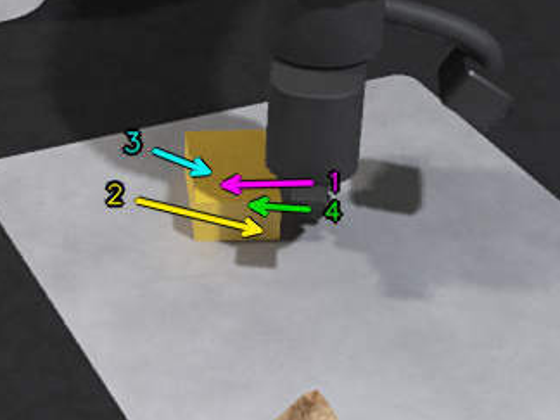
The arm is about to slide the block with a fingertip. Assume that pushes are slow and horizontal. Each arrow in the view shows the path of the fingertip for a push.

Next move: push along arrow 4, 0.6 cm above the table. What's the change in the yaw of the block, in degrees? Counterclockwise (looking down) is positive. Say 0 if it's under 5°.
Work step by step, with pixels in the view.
The push goes from (308, 209) to (252, 205).
In the view, it goes mostly left.
The center of mass is at (231, 183). Projected to the push's height, it's at (230, 192).
The push's line passes below the center of mass.
Pushing left, below the center of mass, turns it clockwise.
Answer: -10
